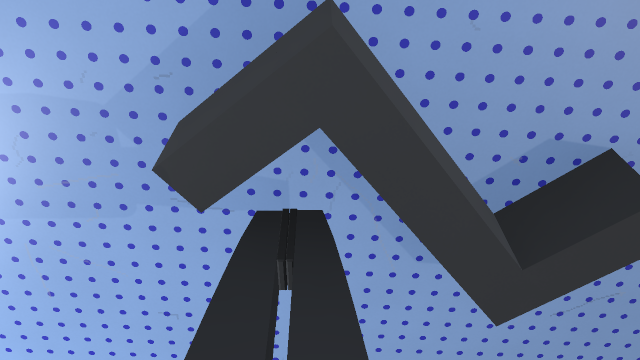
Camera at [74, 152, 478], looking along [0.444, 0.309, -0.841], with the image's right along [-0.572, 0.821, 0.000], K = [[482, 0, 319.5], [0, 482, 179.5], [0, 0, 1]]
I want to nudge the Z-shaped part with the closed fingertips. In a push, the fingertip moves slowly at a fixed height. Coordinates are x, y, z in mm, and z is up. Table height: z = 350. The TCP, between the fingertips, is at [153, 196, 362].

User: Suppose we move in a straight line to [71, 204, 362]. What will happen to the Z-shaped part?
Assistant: It slides, and turns clockwise by about 45° (seen from above).
